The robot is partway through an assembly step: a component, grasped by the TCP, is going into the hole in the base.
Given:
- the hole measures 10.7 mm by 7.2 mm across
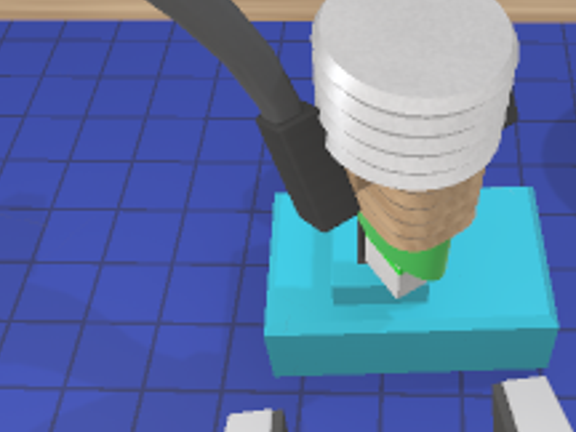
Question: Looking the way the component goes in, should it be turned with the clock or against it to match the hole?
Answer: With it
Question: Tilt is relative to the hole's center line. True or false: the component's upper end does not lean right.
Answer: false
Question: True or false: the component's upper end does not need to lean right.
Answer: true
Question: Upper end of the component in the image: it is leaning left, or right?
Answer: right
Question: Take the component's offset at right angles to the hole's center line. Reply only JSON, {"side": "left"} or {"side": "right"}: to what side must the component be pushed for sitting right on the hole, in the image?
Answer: {"side": "left"}
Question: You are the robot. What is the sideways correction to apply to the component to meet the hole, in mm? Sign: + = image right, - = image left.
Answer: -2.9 mm
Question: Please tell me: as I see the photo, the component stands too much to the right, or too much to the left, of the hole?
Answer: Too much to the right
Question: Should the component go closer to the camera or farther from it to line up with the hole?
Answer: Farther
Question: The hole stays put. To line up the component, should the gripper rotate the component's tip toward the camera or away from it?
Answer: Rotate the tip 4° toward the camera.
